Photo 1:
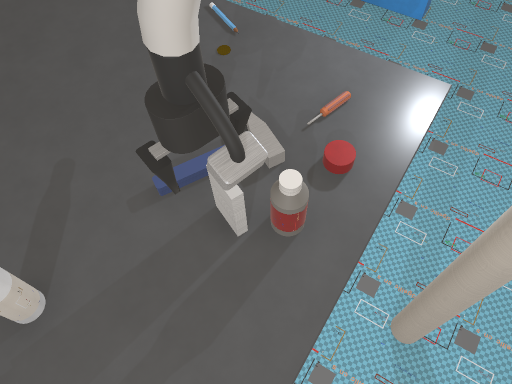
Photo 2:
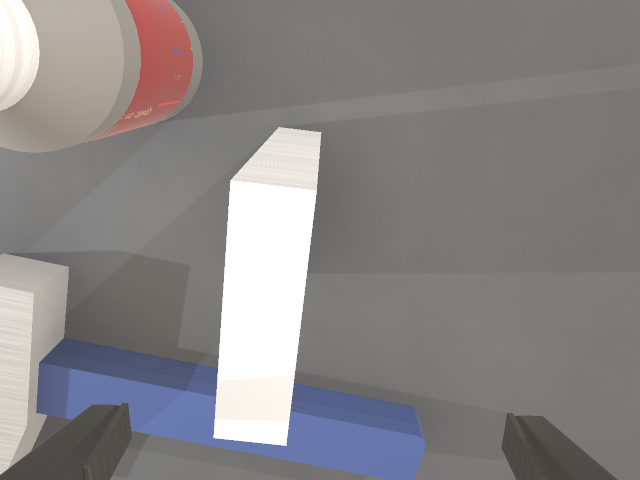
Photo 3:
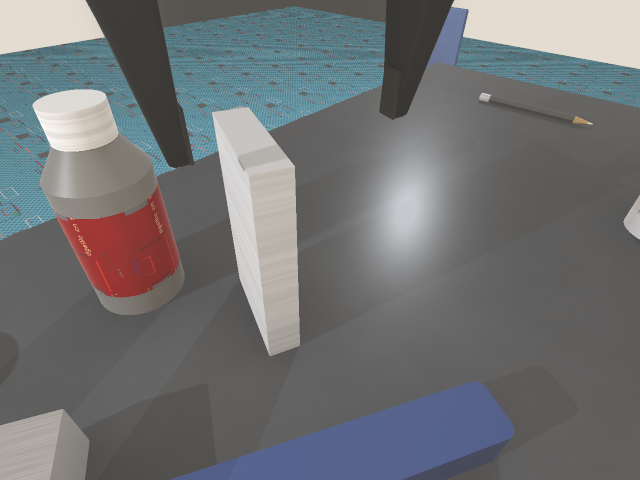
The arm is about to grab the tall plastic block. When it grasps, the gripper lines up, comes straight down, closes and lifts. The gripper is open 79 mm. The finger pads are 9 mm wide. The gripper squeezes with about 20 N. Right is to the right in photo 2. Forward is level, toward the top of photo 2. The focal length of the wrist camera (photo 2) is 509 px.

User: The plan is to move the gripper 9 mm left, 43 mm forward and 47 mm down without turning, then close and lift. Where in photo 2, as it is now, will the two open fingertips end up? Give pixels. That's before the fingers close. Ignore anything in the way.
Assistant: (141, 177) and (429, 184)

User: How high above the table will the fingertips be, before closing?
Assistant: 65 mm

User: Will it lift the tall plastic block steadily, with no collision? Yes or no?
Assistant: Yes
